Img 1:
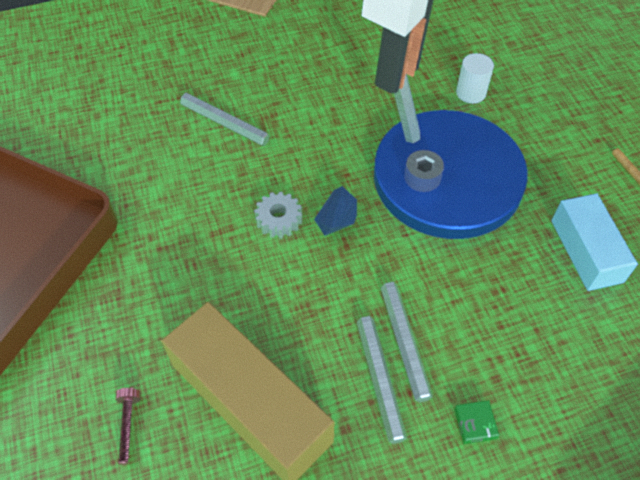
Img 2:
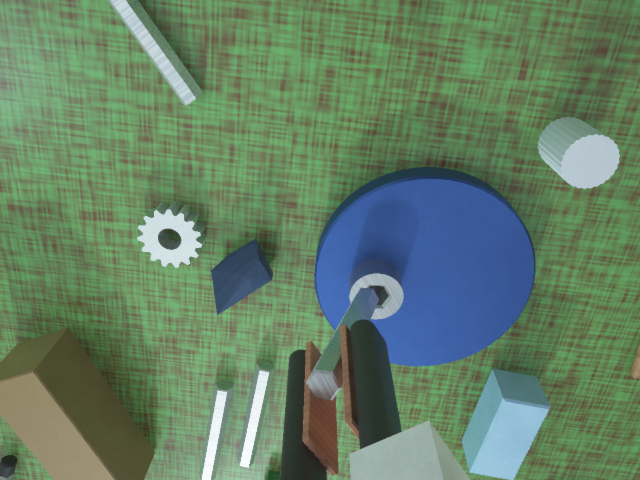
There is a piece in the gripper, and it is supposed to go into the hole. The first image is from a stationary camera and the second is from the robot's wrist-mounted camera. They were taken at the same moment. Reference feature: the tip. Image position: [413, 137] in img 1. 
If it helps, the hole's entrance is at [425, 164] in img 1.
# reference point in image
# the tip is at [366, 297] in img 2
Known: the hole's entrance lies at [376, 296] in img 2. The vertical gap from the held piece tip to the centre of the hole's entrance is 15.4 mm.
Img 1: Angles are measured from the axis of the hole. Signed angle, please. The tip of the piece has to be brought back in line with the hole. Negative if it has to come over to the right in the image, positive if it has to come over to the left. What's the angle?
16.6°

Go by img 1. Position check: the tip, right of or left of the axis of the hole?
left

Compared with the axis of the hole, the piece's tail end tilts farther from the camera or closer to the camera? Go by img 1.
farther

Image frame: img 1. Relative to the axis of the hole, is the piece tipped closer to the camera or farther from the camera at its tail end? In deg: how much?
2.6° farther

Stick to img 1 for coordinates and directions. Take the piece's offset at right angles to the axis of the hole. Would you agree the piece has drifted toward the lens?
No

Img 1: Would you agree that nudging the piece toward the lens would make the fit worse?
No

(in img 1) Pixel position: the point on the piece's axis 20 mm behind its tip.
[406, 111]

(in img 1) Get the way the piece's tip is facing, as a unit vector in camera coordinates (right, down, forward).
[0.27, 0.61, 0.75]

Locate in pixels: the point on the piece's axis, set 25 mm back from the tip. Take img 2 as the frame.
[353, 324]

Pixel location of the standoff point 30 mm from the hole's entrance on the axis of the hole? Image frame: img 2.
[380, 343]

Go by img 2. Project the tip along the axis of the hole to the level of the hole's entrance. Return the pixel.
[365, 276]

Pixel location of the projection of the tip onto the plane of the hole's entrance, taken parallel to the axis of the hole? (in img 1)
[410, 155]
